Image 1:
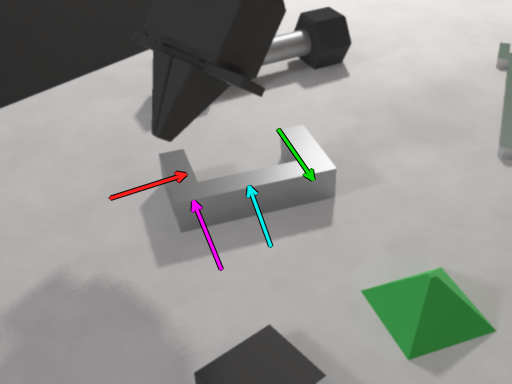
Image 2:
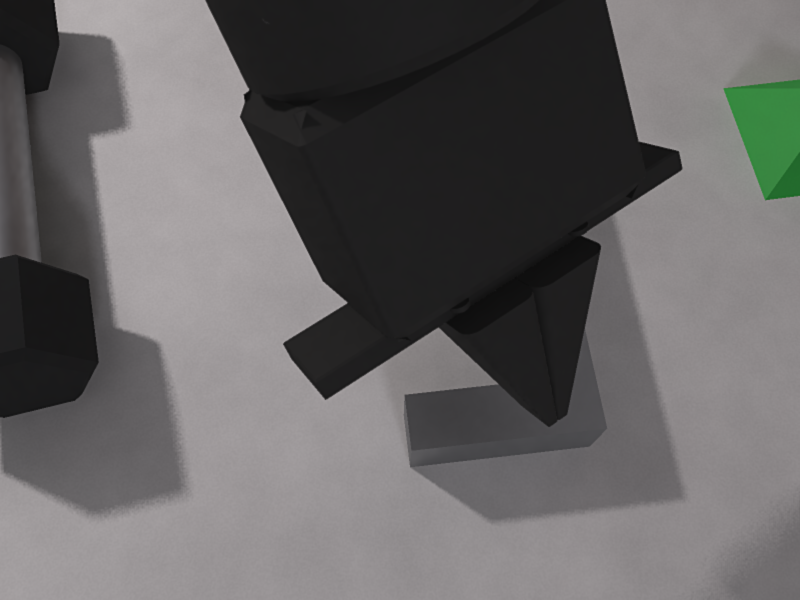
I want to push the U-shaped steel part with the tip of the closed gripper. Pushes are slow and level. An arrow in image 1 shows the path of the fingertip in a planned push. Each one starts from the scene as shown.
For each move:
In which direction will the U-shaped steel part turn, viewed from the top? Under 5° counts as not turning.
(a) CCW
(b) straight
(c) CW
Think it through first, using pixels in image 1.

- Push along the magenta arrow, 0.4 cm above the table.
Center of mass: (249, 181)
Path: (221, 268) to (193, 201)
Looking along the push, its line passes 4.1 cm left of the center of mass.
Pushing on the left turns it clockwise.
Answer: c

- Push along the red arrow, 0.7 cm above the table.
Center of mass: (249, 181)
Path: (111, 198) to (185, 174)
Looking along the push, its line passes 3.9 cm left of the center of mass.
Pushing on the left turns it clockwise.
Answer: c
